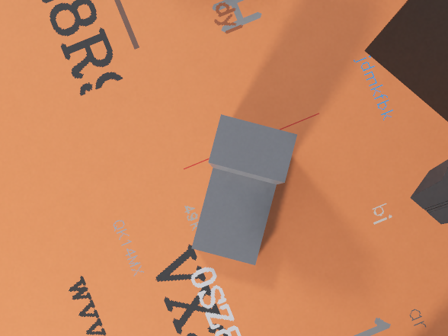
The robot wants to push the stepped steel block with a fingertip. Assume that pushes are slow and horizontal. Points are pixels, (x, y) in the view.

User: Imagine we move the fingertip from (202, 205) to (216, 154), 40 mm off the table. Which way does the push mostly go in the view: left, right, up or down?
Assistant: up

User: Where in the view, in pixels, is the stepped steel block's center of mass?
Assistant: (244, 175)

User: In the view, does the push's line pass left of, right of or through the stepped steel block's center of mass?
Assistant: Left of it

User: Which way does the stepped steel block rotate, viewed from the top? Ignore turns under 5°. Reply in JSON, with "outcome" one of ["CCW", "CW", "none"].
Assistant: {"outcome": "CW"}
